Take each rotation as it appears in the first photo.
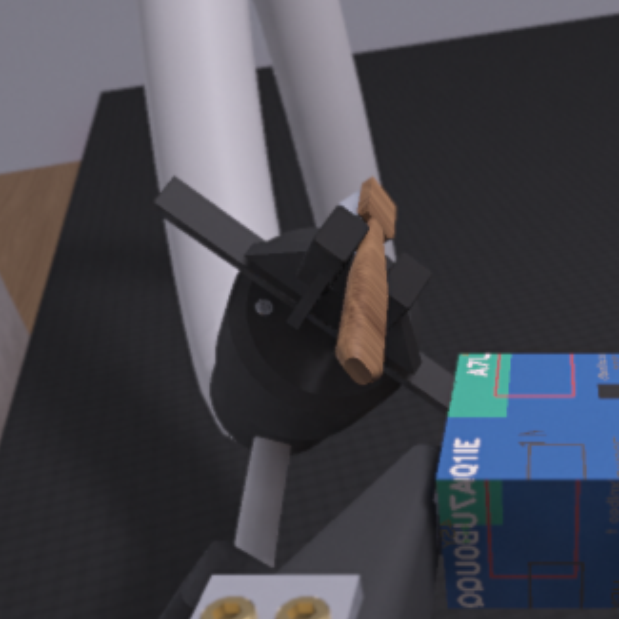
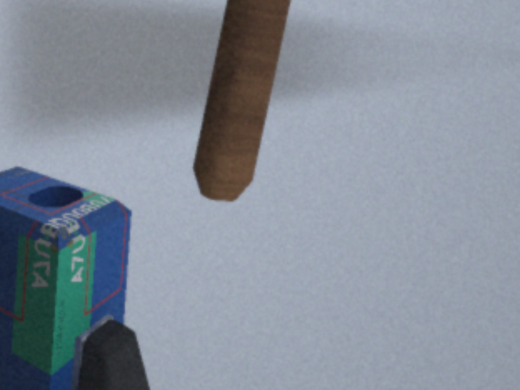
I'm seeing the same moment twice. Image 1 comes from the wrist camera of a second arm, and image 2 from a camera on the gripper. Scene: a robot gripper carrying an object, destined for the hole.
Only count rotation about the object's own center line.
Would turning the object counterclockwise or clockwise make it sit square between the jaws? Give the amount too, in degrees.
Counterclockwise, 21°
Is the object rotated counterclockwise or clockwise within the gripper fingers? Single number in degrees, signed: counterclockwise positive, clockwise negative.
-21
